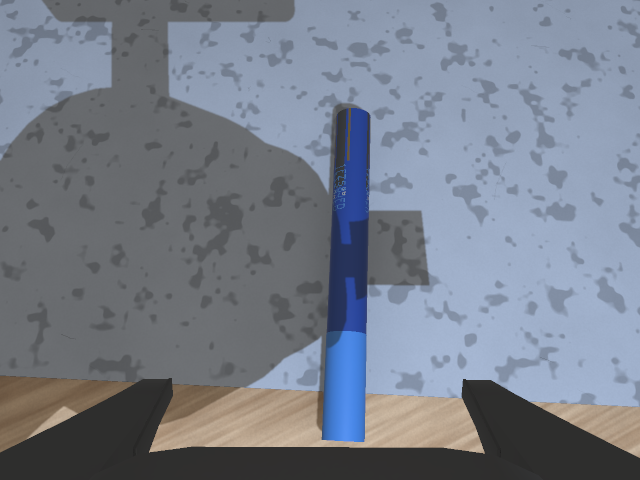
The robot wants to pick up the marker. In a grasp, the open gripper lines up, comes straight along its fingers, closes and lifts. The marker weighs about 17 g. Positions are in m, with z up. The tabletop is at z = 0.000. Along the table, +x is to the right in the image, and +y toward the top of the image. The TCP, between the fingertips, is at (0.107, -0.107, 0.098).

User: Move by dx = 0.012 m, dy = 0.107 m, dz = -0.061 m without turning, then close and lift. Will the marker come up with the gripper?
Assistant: No
